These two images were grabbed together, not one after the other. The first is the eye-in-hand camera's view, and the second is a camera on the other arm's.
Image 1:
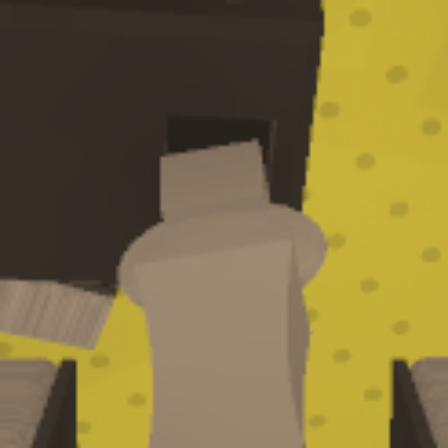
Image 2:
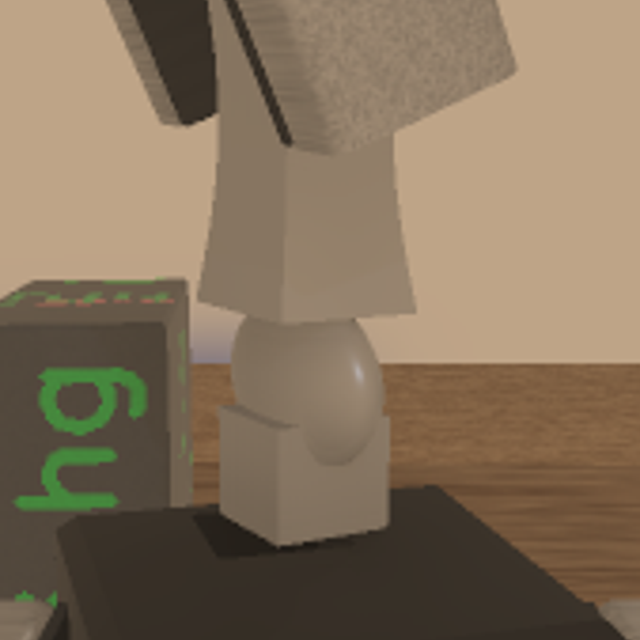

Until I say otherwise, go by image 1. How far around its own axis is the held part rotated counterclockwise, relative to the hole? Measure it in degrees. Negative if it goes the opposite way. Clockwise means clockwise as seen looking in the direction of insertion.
14
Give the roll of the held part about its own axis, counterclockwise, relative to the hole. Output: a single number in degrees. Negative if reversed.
14
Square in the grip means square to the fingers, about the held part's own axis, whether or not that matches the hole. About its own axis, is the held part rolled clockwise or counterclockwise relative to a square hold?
counterclockwise
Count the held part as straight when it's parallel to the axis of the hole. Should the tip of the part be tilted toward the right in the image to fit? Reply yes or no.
yes
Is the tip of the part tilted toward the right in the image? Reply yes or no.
no
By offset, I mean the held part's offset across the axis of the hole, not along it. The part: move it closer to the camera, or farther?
Closer
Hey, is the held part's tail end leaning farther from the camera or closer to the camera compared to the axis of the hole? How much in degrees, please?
farther, 1°
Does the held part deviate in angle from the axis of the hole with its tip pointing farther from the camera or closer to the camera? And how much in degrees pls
closer, 1°
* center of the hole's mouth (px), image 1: (219, 161)
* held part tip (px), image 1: (218, 184)
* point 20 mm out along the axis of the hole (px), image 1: (219, 293)
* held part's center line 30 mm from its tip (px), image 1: (229, 404)
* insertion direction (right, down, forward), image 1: [-0.02, -0.55, 0.84]
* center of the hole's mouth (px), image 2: (271, 529)
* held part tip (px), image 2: (302, 521)
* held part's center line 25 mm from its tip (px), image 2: (303, 208)
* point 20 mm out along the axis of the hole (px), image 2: (270, 280)
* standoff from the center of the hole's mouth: 0.4 mm
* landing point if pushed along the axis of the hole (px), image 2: (302, 526)
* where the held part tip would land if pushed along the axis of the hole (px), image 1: (218, 182)
